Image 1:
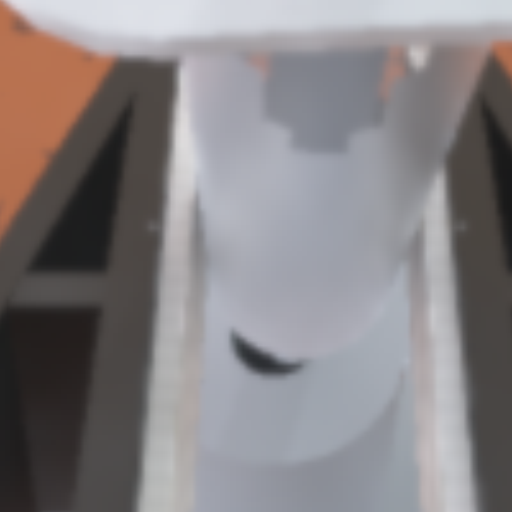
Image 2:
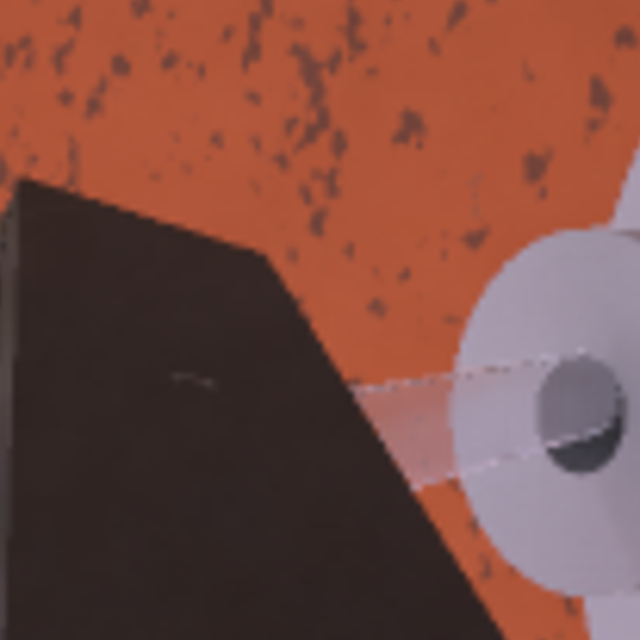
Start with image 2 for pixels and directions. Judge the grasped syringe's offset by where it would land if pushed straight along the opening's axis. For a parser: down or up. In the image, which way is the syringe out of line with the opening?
up
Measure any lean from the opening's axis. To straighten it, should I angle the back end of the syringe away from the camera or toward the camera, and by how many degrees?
Away from the camera, 9.5 degrees
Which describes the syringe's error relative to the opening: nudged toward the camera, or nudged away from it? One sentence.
It's nudged toward the camera.
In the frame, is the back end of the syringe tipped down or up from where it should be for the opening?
down
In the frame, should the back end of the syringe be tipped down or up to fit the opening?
up
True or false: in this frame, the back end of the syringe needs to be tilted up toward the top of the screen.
True
